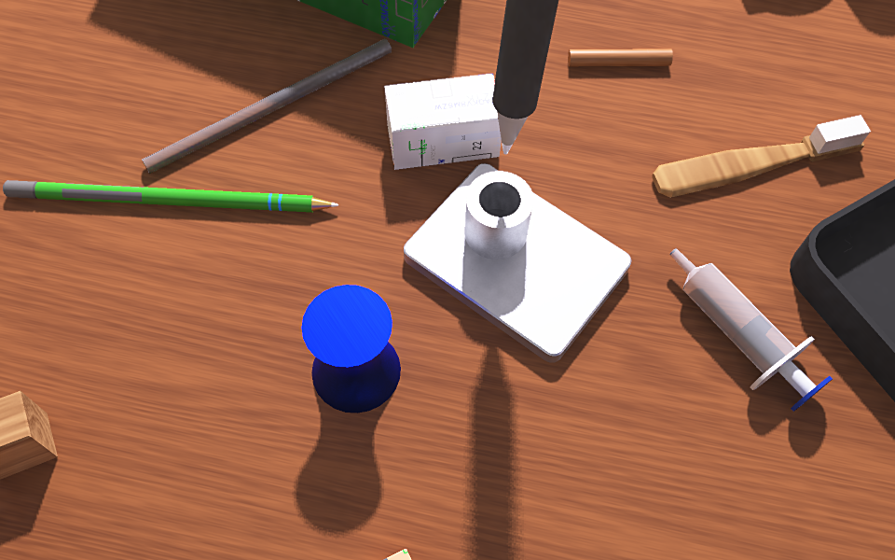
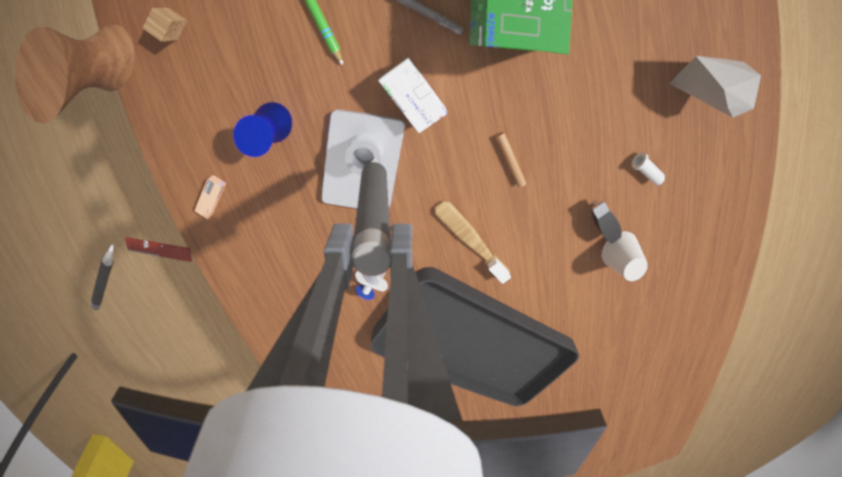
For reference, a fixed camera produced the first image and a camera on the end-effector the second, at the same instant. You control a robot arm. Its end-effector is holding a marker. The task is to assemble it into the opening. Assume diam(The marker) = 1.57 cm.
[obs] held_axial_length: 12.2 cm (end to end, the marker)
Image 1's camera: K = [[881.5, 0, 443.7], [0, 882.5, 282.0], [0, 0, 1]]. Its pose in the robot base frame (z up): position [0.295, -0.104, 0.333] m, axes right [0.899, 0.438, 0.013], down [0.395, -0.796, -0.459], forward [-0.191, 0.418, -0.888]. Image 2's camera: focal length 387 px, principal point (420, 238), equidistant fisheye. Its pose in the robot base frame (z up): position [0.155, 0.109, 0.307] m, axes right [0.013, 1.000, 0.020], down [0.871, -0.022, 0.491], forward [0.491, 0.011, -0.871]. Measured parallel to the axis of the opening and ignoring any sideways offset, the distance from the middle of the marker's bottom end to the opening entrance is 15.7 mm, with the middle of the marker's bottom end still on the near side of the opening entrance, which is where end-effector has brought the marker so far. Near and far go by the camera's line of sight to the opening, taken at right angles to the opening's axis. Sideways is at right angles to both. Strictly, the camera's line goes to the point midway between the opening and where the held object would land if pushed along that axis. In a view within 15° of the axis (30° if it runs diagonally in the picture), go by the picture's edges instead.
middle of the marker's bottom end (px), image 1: (505, 152)
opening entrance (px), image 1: (499, 199)
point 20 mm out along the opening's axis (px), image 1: (503, 169)
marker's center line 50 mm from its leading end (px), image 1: (523, 54)
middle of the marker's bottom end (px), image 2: (374, 160)
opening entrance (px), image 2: (362, 158)
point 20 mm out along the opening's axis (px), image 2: (359, 167)
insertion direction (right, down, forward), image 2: [-0.02, -0.49, 0.87]
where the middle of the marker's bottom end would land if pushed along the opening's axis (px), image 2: (376, 153)
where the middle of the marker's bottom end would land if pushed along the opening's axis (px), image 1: (502, 176)
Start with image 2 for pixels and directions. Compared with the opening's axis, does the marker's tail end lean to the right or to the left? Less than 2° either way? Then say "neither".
right
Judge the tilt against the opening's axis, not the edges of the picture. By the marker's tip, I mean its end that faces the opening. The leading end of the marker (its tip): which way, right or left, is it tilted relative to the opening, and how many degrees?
Left, 4°
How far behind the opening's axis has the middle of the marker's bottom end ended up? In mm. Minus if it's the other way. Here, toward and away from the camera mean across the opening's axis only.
-7
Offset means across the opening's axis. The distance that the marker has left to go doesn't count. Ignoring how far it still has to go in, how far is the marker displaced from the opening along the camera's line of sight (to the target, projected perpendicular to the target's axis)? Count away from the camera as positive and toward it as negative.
-7 mm
